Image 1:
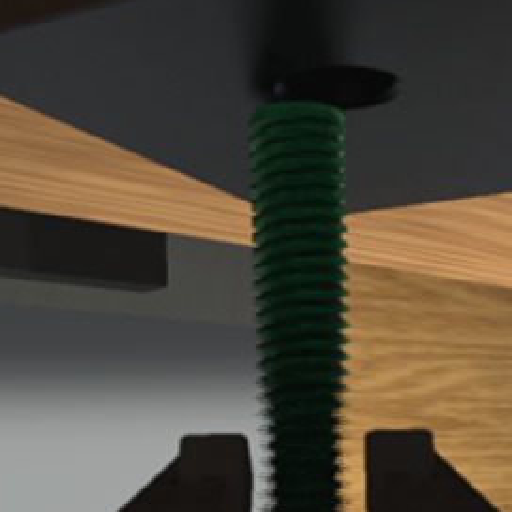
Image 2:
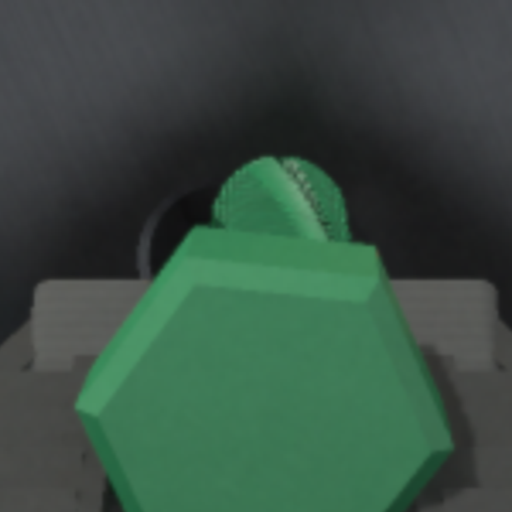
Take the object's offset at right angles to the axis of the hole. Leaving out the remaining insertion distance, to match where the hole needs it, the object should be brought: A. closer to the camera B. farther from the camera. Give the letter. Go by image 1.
A
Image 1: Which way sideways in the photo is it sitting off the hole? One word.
left
